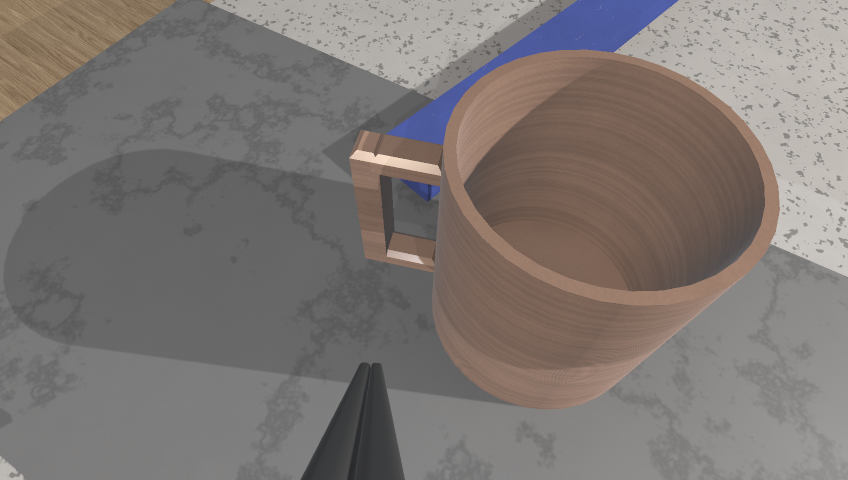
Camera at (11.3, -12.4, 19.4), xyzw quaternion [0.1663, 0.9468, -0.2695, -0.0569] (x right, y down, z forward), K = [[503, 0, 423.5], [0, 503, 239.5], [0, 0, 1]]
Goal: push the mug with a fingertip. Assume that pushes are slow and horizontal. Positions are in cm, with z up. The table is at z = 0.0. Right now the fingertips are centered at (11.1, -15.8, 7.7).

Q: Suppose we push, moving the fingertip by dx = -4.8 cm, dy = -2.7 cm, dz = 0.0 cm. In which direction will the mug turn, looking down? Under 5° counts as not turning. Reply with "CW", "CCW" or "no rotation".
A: no rotation

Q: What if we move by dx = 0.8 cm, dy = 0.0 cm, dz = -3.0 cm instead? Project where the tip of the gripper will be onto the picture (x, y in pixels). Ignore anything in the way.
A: (351, 428)

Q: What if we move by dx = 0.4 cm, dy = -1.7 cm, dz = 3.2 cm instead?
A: (311, 264)

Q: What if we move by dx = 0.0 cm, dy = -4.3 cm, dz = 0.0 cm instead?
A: (325, 239)

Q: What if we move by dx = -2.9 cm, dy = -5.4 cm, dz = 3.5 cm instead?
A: (413, 88)
